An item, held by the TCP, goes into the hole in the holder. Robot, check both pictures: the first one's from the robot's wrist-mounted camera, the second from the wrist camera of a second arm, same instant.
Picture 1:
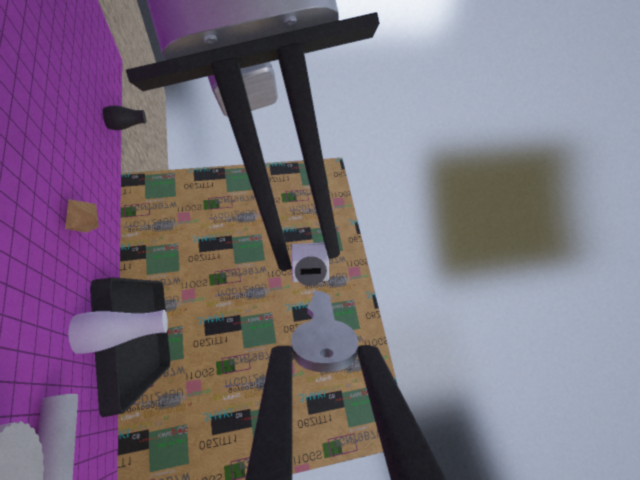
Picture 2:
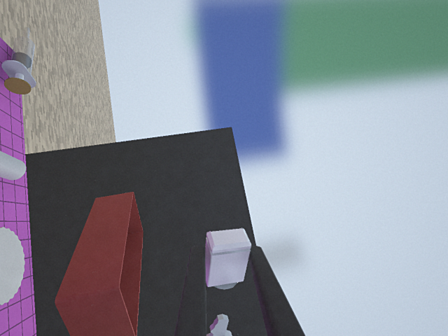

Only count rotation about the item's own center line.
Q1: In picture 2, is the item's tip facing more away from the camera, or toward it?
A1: Toward
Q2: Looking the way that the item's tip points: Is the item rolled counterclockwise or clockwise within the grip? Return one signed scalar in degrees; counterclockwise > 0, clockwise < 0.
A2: 2
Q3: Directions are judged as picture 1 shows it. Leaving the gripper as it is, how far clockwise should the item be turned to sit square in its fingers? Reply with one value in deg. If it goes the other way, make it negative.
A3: 2
